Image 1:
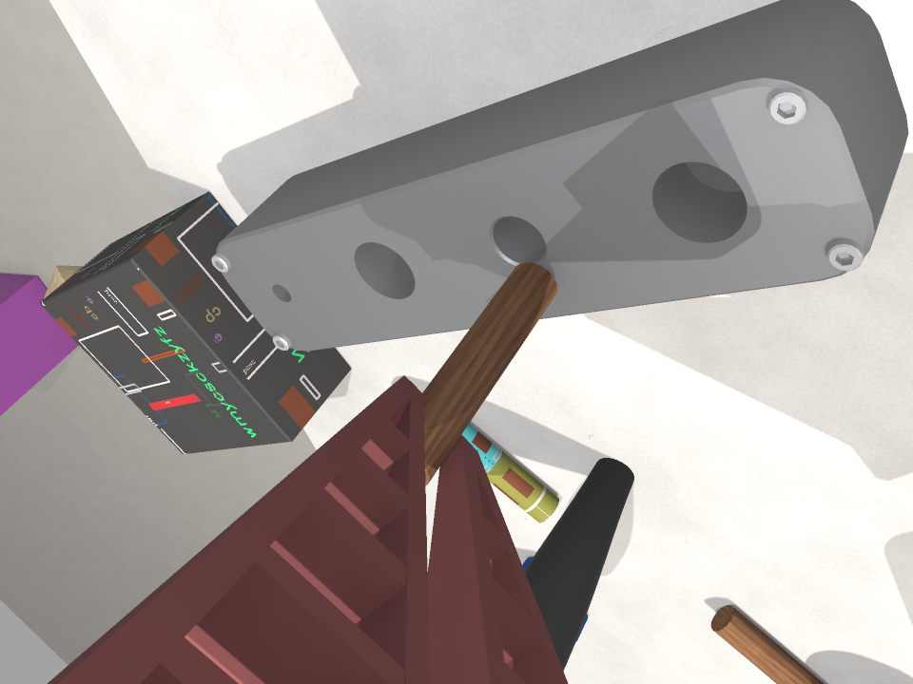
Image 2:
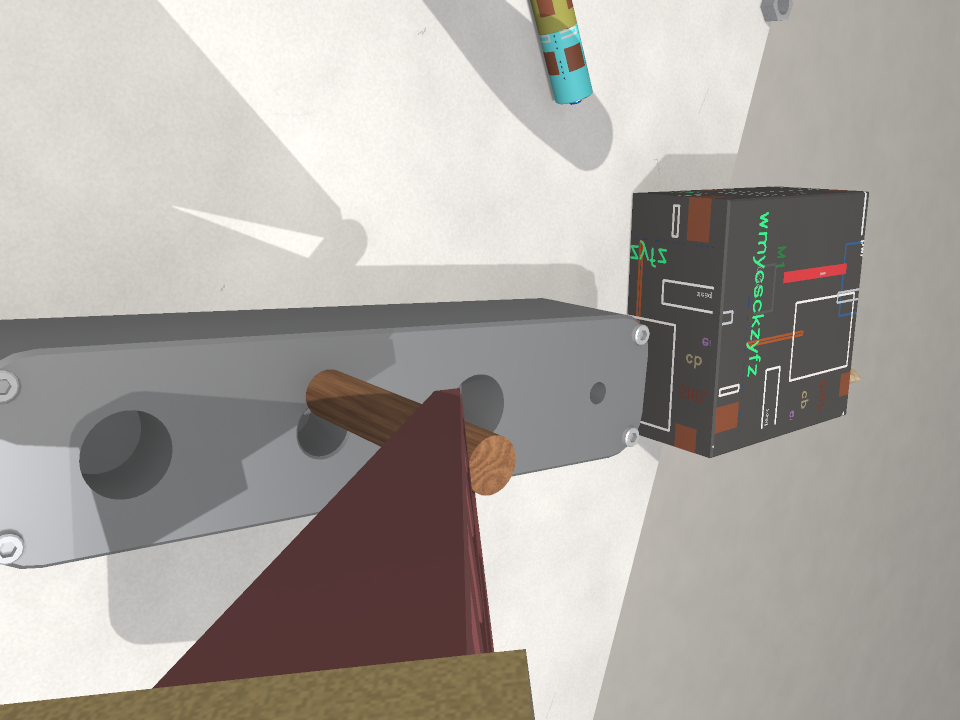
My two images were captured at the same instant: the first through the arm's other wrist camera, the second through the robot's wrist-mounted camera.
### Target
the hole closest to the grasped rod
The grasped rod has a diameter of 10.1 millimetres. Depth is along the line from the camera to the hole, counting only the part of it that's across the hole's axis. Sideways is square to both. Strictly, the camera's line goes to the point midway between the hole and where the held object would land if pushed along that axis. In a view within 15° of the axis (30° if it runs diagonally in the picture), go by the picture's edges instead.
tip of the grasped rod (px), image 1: x=534, y=282
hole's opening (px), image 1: x=517, y=242
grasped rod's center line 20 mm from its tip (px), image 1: x=490, y=344
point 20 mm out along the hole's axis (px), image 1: x=472, y=303
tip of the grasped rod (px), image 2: x=327, y=393
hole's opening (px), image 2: x=324, y=429
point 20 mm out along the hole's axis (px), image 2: x=376, y=454
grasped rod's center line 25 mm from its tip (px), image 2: x=396, y=423
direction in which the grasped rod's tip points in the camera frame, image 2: [-0.62, -0.20, 0.76]
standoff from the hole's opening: 2.8 mm
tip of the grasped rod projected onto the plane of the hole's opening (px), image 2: x=321, y=390
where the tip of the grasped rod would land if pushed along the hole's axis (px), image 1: x=540, y=273
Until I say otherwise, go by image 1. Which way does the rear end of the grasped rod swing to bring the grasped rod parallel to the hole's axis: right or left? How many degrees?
0°
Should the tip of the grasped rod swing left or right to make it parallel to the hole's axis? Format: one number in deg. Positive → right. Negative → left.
0
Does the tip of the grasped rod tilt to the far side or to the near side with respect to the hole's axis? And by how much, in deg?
0°
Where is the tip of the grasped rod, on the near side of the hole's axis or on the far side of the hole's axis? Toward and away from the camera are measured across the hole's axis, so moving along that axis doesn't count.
far side
